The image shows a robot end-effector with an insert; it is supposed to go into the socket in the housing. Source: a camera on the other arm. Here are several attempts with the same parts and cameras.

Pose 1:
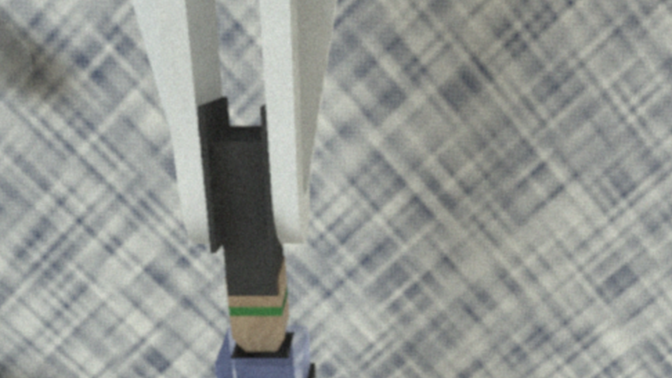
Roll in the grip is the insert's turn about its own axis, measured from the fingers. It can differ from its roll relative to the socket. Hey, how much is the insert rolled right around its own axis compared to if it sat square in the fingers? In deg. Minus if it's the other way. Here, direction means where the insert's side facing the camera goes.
0.0
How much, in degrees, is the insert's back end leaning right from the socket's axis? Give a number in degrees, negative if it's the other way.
0.0
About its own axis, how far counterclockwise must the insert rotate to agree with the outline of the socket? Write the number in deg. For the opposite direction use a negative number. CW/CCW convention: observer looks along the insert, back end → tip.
0.0
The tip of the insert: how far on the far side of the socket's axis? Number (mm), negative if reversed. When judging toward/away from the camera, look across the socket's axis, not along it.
0.0
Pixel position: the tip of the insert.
(263, 344)
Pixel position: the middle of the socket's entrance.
(263, 344)

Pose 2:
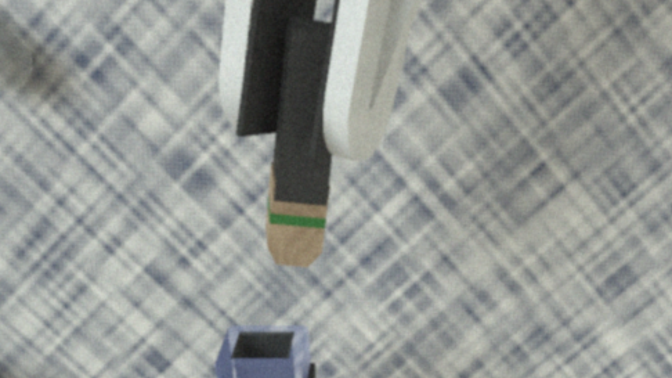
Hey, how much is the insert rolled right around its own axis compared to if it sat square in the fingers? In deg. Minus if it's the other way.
30.5
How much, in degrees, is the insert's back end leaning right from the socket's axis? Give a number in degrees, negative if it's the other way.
9.2
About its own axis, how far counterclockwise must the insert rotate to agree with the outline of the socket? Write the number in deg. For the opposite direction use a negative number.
-9.6
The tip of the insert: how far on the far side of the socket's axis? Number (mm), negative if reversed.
0.3
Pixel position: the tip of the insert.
(291, 259)
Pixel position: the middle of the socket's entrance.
(263, 344)

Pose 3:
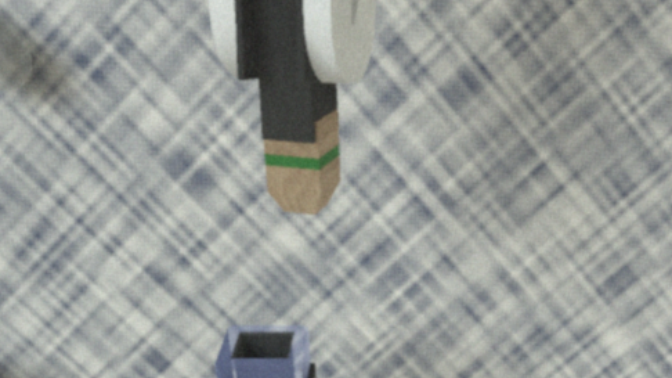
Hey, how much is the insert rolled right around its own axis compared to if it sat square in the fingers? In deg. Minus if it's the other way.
0.0
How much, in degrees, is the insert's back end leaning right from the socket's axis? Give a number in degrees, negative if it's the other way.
0.0
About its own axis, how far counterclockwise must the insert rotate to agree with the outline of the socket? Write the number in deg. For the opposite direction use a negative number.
17.1
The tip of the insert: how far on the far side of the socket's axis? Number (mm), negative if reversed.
-1.5
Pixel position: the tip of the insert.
(306, 208)
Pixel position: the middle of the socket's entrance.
(263, 344)

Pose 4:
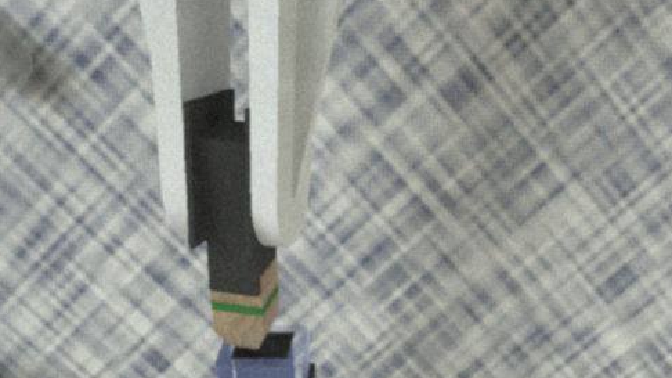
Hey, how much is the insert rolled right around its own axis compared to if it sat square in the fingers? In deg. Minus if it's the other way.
0.0
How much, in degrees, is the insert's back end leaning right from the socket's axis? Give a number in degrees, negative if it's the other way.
2.3
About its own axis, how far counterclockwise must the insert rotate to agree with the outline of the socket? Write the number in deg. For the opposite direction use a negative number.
10.3
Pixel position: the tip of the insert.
(248, 339)
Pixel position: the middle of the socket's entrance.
(263, 344)

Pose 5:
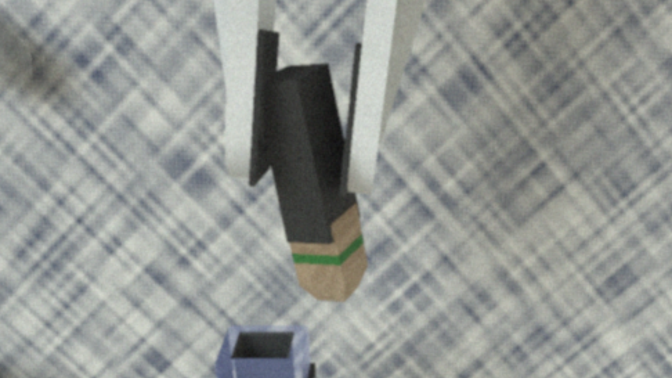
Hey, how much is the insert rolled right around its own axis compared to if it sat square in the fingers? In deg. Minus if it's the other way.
-23.9
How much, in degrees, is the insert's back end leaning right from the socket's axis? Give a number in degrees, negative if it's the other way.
-8.7
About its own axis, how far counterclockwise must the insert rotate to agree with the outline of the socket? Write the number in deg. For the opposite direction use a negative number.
24.2
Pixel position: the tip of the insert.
(337, 293)
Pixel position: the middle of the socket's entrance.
(263, 344)

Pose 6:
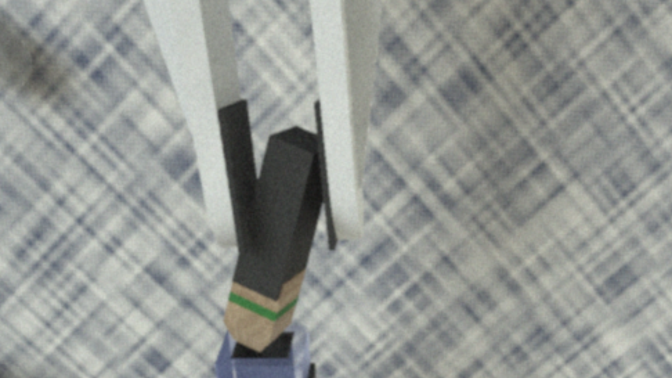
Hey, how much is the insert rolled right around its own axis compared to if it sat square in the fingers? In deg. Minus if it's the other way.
-19.3
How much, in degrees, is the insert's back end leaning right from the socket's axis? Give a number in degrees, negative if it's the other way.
17.2
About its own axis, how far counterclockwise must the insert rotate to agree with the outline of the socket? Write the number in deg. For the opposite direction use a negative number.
19.1
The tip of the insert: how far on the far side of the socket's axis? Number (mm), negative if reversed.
0.0
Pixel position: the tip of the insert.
(253, 339)
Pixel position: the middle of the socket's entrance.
(263, 344)

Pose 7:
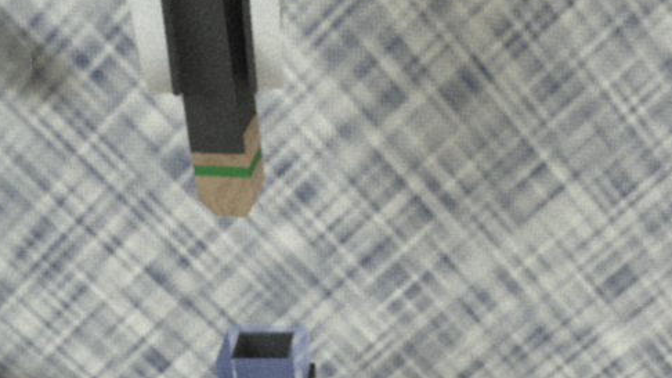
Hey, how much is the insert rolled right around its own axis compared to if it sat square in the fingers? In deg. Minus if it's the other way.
-15.2
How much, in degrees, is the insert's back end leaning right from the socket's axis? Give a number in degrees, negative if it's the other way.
-1.6
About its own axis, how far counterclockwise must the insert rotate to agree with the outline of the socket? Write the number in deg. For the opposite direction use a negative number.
5.4
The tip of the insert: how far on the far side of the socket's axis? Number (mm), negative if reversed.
4.6
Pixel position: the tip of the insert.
(235, 209)
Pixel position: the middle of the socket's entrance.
(263, 344)

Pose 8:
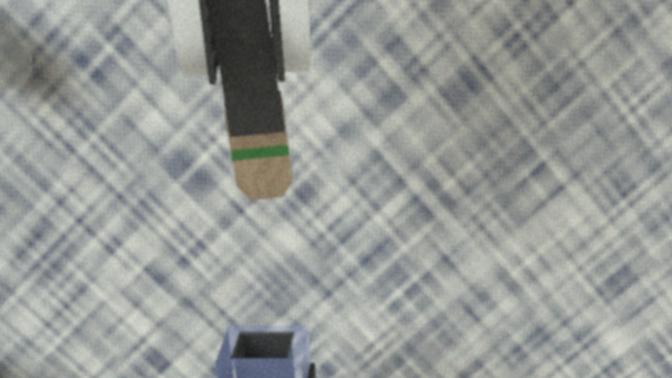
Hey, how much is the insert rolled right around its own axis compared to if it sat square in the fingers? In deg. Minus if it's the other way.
0.2
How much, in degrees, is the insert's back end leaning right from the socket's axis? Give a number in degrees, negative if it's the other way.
-3.3
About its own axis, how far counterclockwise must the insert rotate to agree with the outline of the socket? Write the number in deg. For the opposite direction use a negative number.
-9.3
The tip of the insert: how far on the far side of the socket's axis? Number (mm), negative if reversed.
3.8
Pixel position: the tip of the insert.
(266, 191)
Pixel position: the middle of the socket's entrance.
(263, 344)
